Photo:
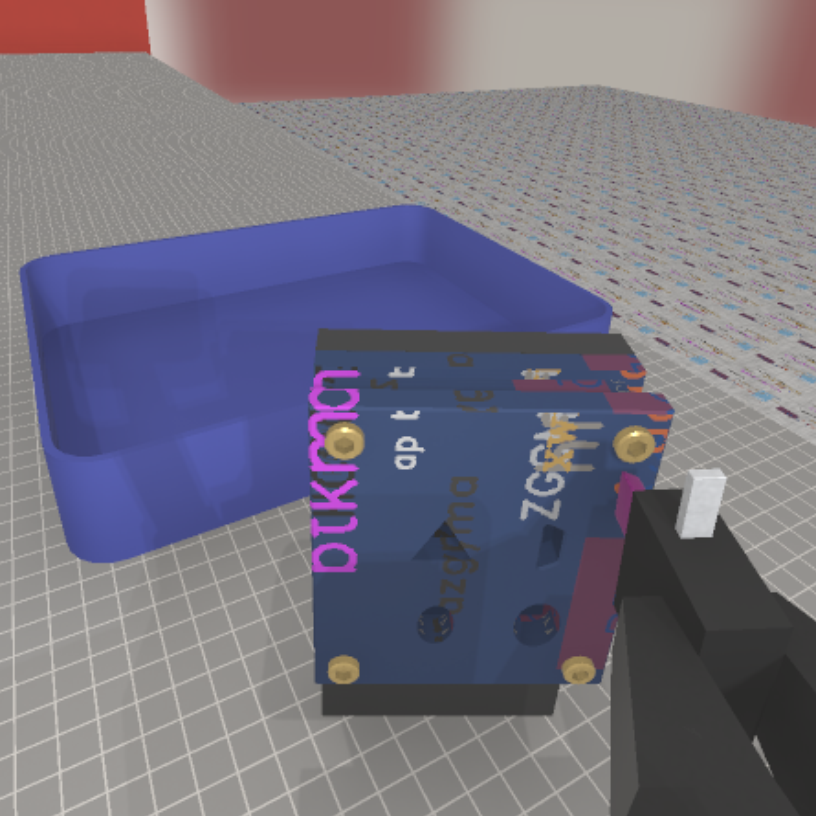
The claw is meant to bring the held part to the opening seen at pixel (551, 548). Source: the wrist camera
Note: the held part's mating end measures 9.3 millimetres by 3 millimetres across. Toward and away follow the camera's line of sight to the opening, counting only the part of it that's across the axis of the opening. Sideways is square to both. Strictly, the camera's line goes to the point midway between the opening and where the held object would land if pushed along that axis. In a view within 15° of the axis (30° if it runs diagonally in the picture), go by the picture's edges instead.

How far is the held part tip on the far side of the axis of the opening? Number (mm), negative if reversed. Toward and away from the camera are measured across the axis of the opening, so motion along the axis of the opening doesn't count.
-7

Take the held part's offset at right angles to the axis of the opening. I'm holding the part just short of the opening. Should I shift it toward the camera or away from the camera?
I should shift it away from the camera.
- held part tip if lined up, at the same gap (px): (552, 548)
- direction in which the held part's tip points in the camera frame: [-0.02, -0.44, 0.90]
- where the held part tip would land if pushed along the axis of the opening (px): (626, 492)

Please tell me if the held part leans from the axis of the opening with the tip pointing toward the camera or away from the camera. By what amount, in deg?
0.0°

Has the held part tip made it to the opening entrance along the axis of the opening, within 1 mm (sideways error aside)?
yes
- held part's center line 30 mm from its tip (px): (717, 671)
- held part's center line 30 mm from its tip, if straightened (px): (717, 671)

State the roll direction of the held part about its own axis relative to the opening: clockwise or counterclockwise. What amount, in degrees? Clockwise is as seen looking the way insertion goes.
counterclockwise, 3.6°
